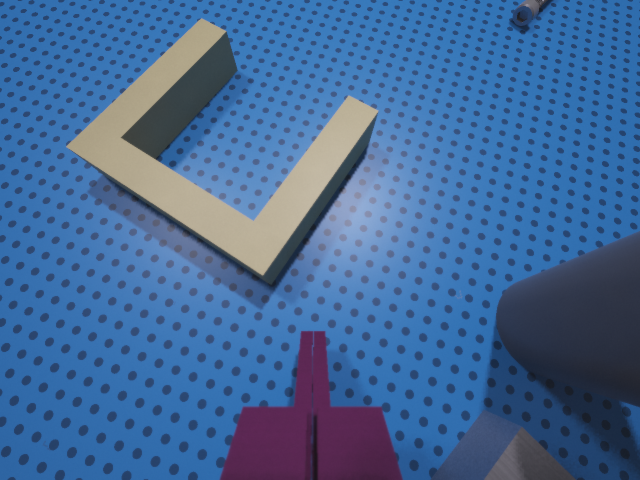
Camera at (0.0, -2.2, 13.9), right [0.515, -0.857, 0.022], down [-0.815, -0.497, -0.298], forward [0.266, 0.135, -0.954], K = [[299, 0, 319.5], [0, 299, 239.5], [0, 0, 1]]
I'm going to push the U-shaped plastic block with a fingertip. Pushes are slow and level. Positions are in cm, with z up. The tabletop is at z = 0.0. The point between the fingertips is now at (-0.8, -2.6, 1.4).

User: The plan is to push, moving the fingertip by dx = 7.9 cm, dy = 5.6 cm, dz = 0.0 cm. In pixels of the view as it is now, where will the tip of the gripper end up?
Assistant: (298, 144)

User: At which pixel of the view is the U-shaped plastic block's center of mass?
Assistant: (220, 160)

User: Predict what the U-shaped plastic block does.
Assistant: It slides, and turns counterclockwise by about 25° (seen from above).

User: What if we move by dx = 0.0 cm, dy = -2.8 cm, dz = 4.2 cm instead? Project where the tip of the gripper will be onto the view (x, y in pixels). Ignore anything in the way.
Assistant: (410, 432)

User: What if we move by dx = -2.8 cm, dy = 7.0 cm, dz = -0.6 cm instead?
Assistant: (134, 324)

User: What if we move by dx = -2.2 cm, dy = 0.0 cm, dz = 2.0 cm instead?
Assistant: (276, 426)

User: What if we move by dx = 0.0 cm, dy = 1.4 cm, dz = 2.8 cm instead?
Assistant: (273, 338)

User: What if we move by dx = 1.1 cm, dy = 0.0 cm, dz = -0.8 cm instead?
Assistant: (326, 331)

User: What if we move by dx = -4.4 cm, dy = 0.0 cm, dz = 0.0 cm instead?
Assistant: (247, 471)
